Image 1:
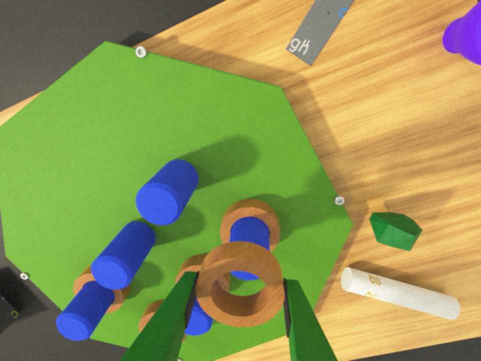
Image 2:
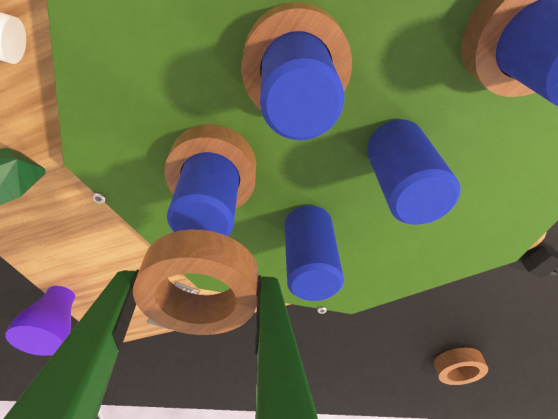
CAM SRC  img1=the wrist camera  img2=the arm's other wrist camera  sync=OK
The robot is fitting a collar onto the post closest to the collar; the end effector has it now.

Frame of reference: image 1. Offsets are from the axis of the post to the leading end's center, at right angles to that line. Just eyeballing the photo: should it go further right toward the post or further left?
It should go further right.

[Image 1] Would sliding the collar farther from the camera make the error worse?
No

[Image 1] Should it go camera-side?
No.

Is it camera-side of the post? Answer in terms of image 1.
Yes.
